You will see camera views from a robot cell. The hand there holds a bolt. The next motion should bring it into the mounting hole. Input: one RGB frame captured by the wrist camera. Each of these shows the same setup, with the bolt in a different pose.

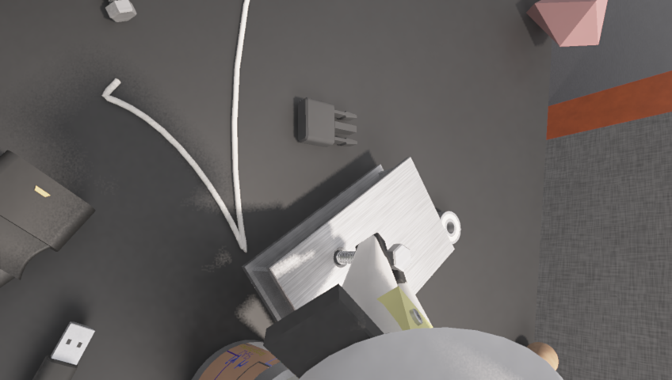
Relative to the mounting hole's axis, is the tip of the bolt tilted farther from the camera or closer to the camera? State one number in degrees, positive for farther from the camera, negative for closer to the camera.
0

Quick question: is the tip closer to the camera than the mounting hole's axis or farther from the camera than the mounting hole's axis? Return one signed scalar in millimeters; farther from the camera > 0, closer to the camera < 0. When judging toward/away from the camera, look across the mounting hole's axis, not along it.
0
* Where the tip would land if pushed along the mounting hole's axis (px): (341, 257)

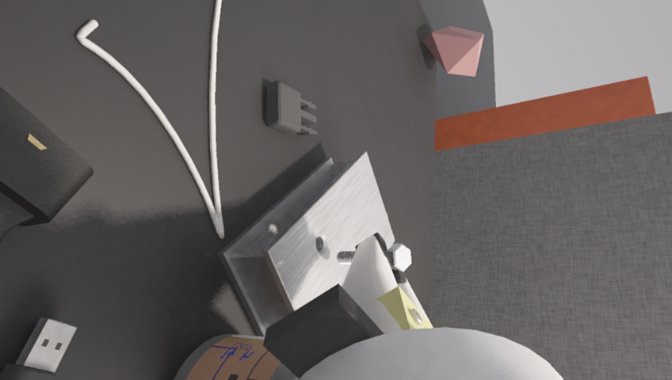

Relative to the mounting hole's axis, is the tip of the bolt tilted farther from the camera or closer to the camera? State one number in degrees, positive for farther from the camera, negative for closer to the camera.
22

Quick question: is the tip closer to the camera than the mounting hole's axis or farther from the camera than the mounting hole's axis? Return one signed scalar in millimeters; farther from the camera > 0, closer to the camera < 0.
6
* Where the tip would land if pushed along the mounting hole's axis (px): (329, 257)

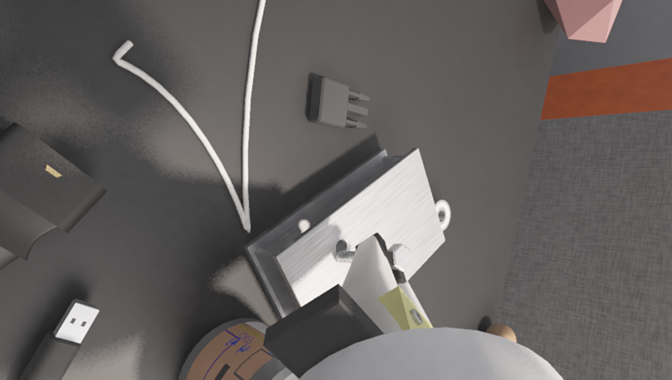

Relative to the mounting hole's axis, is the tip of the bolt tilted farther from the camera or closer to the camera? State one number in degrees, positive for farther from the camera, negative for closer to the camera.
7

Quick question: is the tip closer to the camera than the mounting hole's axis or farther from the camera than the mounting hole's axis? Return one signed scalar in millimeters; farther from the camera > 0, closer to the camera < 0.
-1
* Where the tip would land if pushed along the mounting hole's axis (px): (339, 256)

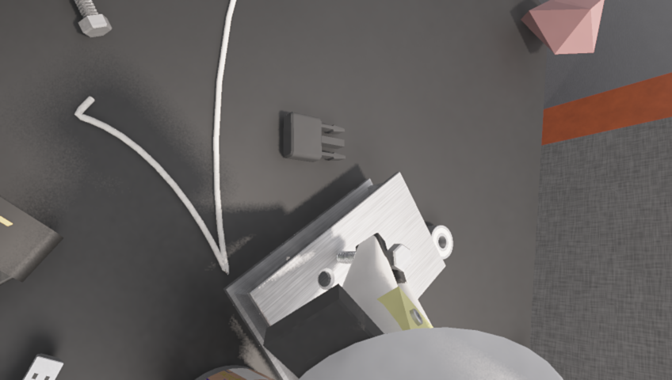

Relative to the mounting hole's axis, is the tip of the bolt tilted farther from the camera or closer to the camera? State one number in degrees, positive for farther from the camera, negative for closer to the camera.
0

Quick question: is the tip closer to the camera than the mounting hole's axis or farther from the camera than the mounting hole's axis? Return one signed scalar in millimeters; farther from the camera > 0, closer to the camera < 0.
8
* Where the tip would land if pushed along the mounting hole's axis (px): (340, 257)
